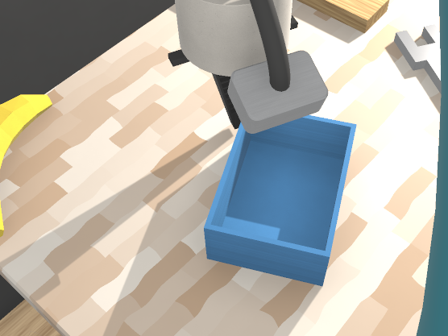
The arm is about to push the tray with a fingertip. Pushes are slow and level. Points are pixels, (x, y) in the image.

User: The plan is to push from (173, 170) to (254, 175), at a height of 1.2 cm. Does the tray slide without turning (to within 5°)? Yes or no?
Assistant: No
